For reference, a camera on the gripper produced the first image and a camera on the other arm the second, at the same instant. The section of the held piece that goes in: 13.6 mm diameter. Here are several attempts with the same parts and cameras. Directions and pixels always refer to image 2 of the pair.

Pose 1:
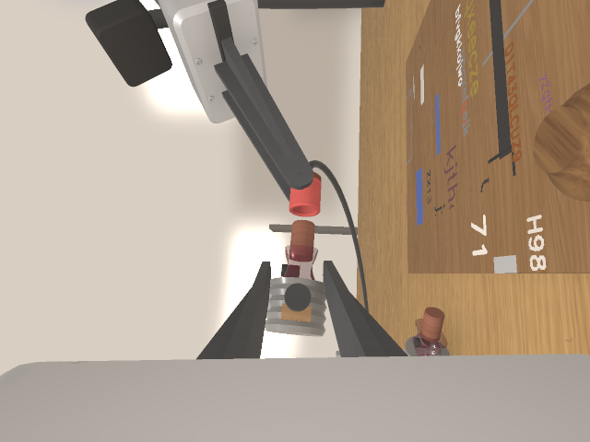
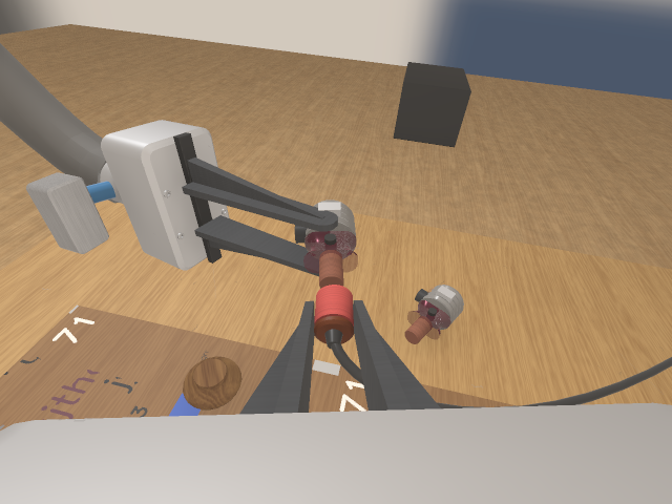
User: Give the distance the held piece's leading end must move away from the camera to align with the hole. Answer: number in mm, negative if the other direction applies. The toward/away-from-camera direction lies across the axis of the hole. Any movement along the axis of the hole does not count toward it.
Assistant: -0.1

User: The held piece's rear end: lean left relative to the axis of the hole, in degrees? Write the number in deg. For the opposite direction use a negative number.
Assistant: 1.9

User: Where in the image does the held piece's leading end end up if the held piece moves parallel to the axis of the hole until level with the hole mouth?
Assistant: (331, 297)

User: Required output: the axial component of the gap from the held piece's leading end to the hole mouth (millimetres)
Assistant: 9.1 mm

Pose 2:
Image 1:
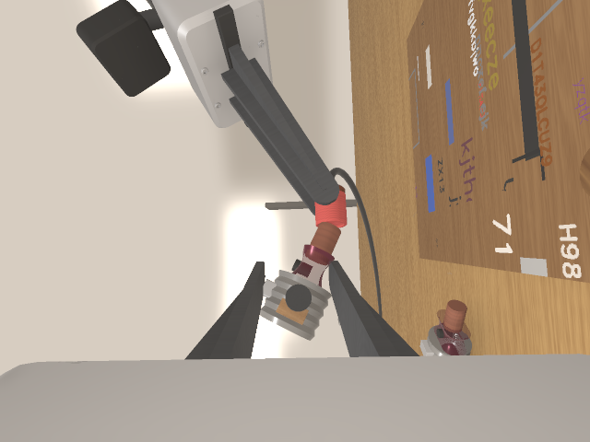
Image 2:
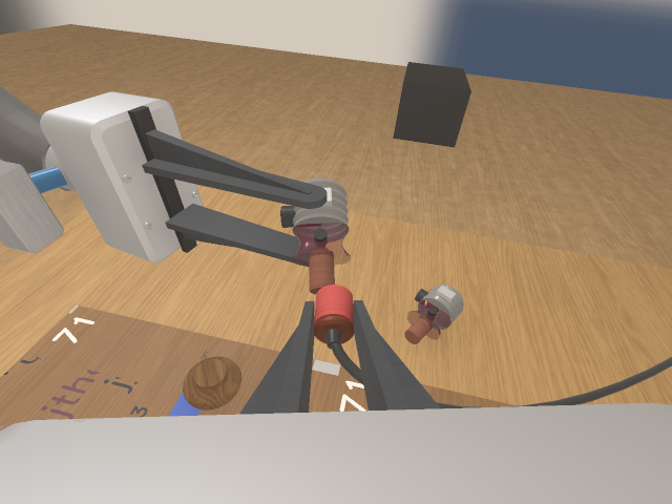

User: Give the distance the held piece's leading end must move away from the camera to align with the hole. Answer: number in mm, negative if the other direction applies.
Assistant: 0.9

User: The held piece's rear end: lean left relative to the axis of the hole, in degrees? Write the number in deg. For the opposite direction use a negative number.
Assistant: 3.7

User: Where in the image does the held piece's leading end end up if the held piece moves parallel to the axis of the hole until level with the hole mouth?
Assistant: (322, 295)

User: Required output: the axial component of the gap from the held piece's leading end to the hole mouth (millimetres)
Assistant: 3.0 mm

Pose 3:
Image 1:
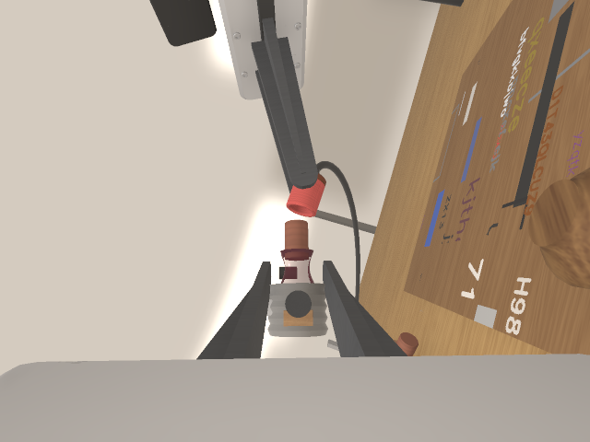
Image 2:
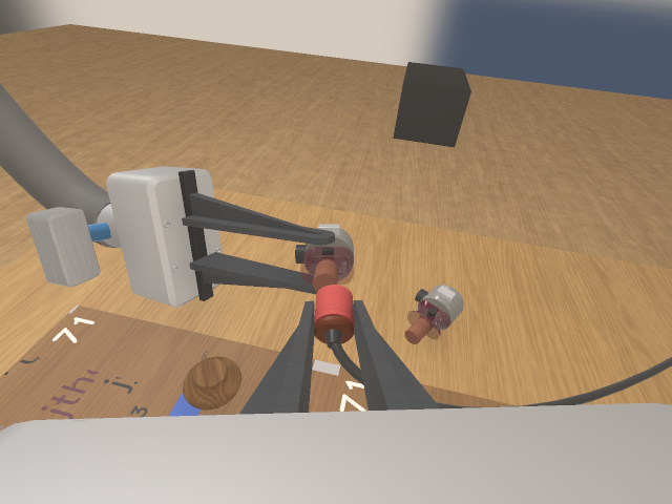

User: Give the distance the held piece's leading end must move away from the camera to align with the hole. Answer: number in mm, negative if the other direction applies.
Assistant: -0.7

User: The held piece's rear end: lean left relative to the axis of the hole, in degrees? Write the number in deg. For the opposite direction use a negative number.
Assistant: -2.3

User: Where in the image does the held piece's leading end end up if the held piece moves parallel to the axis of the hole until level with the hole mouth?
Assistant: (324, 297)

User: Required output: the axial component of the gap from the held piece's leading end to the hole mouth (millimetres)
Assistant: 9.7 mm

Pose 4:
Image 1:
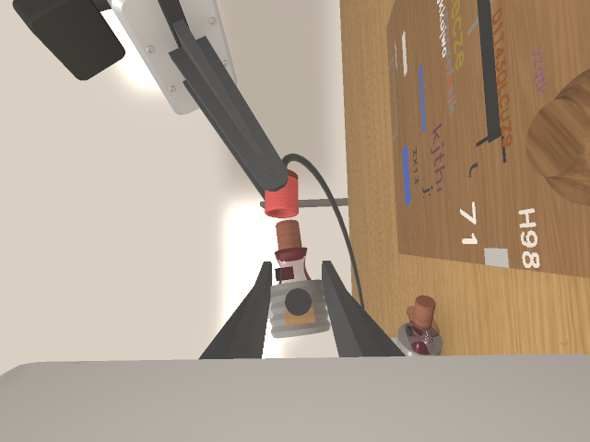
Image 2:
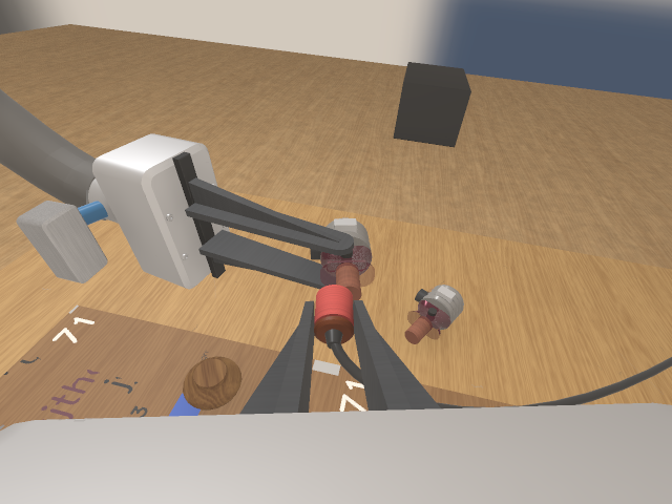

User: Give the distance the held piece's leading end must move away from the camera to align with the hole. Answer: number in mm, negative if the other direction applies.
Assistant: -2.8

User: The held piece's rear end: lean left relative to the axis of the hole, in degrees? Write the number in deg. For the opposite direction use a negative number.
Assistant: 1.7

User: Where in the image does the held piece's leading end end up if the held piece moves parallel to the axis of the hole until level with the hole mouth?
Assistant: (349, 300)

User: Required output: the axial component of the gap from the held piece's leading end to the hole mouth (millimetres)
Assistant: 3.6 mm

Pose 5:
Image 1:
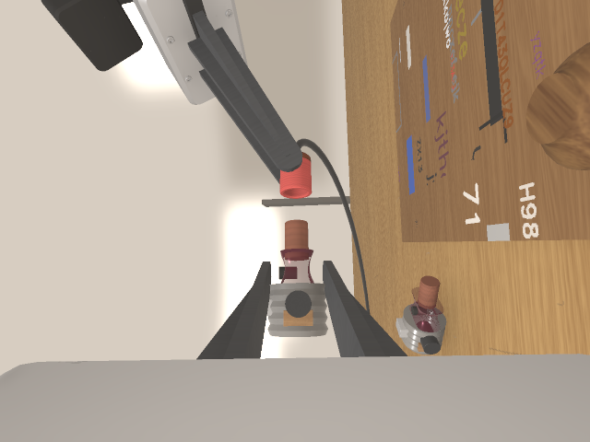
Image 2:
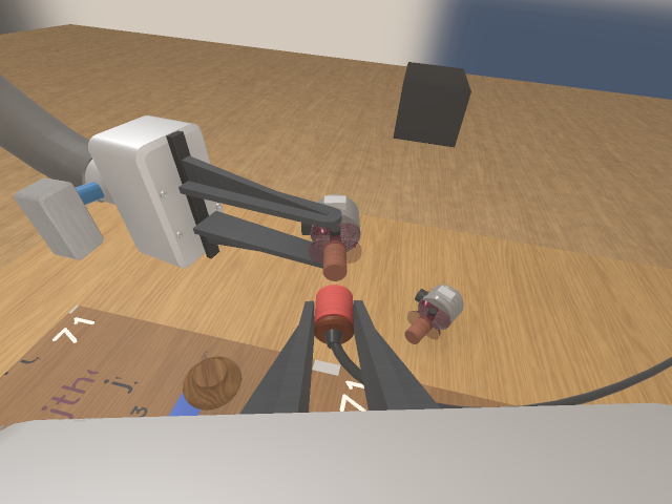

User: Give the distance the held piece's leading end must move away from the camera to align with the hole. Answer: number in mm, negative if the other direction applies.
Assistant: 0.0

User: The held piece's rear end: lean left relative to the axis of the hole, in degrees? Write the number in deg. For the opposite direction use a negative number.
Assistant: 0.0

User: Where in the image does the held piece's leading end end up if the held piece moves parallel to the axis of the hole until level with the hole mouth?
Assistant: (334, 297)

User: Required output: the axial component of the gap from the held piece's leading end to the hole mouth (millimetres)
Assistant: 18.2 mm
